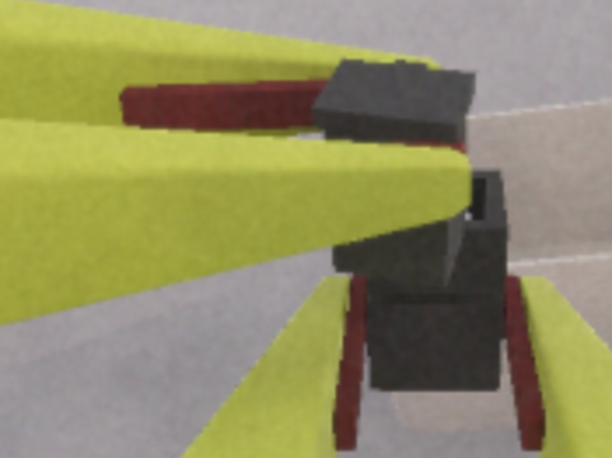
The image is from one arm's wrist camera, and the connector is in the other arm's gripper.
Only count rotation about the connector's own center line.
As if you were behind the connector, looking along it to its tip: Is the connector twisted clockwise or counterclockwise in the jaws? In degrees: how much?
18.2° clockwise
